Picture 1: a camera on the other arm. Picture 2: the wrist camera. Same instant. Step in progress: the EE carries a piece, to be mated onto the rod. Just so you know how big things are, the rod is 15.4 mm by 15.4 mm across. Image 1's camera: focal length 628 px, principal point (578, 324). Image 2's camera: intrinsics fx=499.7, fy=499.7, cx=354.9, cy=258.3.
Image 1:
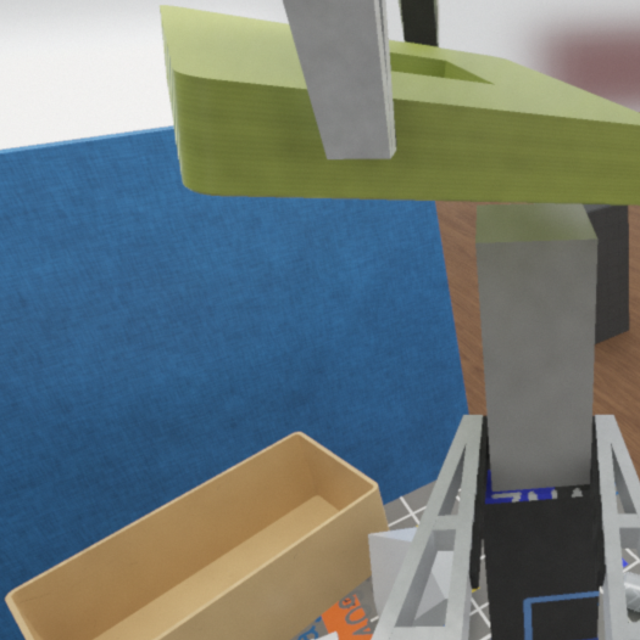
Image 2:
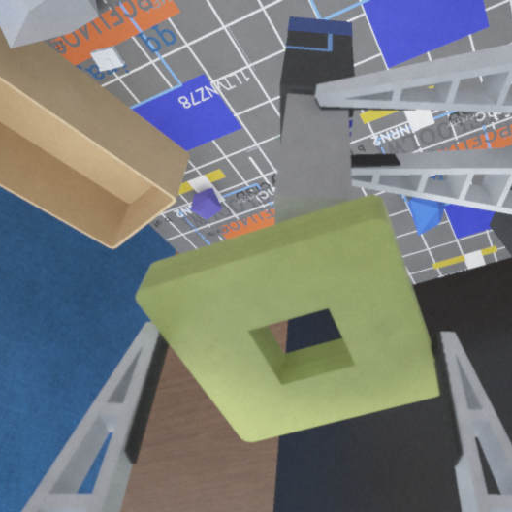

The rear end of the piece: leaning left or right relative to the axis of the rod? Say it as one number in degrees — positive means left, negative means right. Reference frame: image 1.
-10
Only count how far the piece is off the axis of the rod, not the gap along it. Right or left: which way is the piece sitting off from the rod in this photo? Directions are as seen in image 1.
left
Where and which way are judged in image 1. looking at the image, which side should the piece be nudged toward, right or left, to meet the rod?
right
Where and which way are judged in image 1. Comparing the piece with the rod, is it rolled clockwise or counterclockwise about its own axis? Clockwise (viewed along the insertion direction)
counterclockwise
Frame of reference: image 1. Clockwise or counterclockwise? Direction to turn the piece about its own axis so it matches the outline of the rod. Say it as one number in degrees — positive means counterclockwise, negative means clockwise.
-23
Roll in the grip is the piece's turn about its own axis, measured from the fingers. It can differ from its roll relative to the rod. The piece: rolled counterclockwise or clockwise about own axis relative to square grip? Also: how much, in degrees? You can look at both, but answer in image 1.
counterclockwise, 23 deg
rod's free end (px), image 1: (533, 220)
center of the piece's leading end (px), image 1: (399, 138)
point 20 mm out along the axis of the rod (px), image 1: (529, 63)
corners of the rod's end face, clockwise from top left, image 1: (476, 204), (581, 202), (597, 239), (475, 243)
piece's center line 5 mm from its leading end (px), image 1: (401, 97)
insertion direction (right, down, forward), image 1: [-0.01, 0.88, 0.48]
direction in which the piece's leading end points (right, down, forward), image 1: [-0.19, 0.88, 0.44]
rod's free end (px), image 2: (312, 226)
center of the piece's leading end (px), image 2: (305, 318)
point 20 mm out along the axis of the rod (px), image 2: (309, 300)
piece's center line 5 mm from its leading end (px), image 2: (304, 334)
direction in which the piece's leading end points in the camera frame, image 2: [-0.05, -0.57, 0.82]
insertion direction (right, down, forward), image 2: [-0.03, -0.71, 0.70]
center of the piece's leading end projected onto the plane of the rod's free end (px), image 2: (307, 280)
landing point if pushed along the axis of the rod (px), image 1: (409, 223)
